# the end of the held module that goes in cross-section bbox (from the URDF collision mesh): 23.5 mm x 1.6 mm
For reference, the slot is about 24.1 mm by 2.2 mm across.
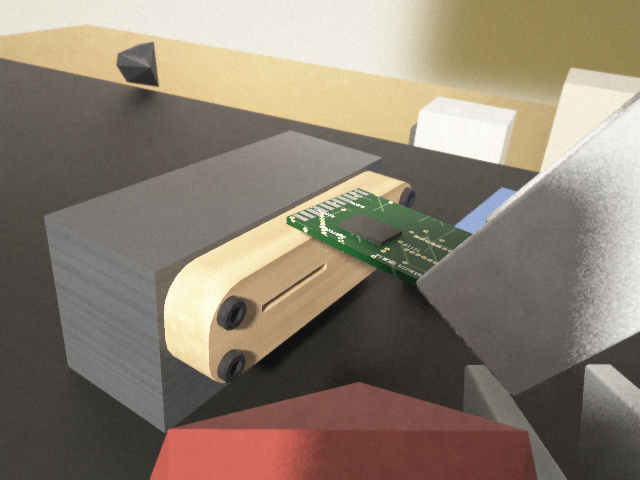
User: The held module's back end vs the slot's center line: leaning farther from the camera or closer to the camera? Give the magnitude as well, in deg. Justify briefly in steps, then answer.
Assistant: If it were straight, the held module would be seen about 61° from end-on
It's seen about 55° from end-on
Its back end leans 61 - 55 = 6° closer to the camera, so its tip points farther from the camera
Answer: closer, 6 degrees
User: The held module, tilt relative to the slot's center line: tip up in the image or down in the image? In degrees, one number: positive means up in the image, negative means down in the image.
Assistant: 4
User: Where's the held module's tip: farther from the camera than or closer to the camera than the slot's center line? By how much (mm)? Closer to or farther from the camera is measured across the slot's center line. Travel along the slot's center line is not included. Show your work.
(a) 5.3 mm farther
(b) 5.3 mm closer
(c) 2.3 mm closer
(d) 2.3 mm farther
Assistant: Tip at [323, 204], slot at [296, 286]
Gap along the axis ≈ 1.5 mm
Pushed straight in, it lands at [318, 202]
Its miss has a component of 11.6 px closer to the camera
Scale that way ≈ 2.2 px/mm
Offset = 11.6 / 2.2 = 5.3 mm
Answer: b
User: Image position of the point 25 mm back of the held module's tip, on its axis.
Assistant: [421, 247]
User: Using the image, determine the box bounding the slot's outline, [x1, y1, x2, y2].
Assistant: [261, 261, 326, 314]
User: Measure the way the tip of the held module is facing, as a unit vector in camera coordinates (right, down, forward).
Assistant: [-0.75, -0.36, 0.56]
